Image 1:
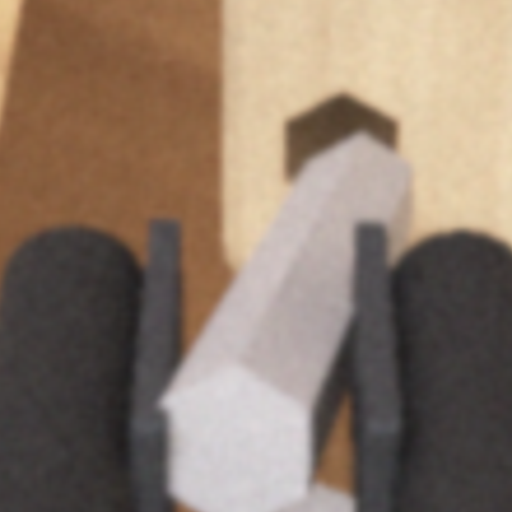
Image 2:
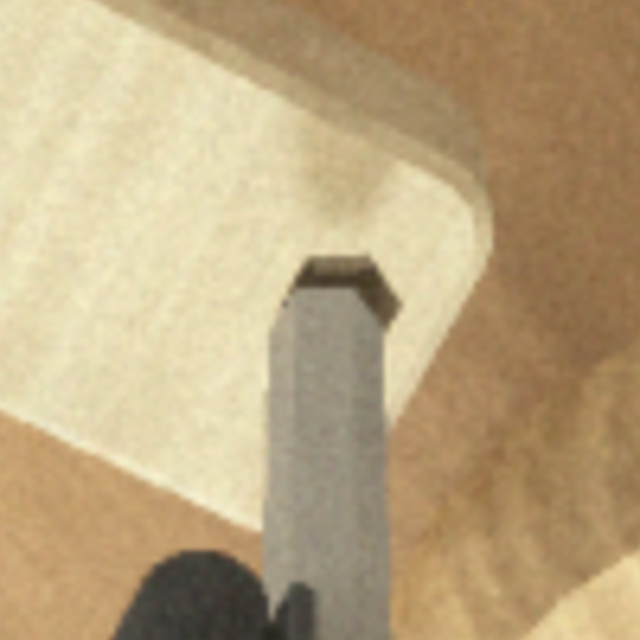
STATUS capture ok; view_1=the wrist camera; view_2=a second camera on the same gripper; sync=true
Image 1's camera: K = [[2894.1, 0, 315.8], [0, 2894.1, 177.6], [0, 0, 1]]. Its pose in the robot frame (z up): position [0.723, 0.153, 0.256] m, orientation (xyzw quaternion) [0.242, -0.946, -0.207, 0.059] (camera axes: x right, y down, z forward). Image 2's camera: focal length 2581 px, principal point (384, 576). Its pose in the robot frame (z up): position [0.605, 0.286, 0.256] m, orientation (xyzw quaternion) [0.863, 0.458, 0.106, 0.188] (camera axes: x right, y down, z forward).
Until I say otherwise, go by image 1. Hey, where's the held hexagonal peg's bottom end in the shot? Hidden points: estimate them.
(361, 192)
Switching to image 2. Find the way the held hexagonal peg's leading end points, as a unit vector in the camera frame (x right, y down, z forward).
[-0.02, -0.64, 0.76]
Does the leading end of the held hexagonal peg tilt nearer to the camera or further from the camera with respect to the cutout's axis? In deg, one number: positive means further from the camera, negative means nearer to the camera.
-15
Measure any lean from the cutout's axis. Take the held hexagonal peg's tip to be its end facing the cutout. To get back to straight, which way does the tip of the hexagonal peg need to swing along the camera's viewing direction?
Away from the camera
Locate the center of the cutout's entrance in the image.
(340, 307)
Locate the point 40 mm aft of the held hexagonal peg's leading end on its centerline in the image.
(325, 622)
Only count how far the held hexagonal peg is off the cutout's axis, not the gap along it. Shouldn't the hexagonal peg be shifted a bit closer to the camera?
No
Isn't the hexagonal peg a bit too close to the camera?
Yes
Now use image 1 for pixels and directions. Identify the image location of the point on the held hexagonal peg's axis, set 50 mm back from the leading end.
(286, 342)
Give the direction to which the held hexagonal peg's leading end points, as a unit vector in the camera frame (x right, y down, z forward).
[0.12, -0.20, 0.97]
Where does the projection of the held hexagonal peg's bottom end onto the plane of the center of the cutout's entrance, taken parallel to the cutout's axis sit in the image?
(358, 152)
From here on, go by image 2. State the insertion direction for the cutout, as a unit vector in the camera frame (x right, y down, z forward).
[-0.01, -0.42, 0.91]
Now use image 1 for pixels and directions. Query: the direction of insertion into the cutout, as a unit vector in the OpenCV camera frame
[-0.01, -0.42, 0.91]
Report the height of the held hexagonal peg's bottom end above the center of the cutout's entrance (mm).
8 mm
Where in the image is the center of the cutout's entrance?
(342, 151)
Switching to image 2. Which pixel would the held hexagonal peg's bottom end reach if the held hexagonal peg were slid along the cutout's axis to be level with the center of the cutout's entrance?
(326, 300)
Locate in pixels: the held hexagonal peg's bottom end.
(326, 329)
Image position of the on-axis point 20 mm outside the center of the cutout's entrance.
(339, 383)
